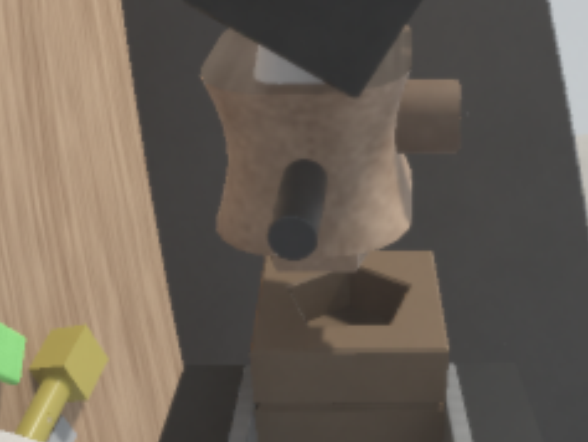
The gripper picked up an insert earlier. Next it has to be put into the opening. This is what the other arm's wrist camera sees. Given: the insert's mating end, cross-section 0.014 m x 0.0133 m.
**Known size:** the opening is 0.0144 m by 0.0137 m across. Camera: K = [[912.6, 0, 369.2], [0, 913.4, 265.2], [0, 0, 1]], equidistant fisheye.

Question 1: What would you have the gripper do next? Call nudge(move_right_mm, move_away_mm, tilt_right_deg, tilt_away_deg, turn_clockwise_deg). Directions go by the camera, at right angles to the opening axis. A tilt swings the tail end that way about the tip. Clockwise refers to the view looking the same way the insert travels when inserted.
nudge(3.2, 3.6, 1, 2, -3)
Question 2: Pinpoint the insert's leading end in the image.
[320, 244]
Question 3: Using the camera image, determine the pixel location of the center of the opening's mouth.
[349, 295]
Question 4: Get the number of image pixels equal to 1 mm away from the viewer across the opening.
4.5
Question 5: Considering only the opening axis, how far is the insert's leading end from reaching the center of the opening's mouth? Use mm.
9 mm
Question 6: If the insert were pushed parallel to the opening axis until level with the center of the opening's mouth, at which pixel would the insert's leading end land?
[321, 312]
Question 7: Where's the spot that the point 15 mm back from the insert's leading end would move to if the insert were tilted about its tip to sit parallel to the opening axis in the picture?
[317, 115]
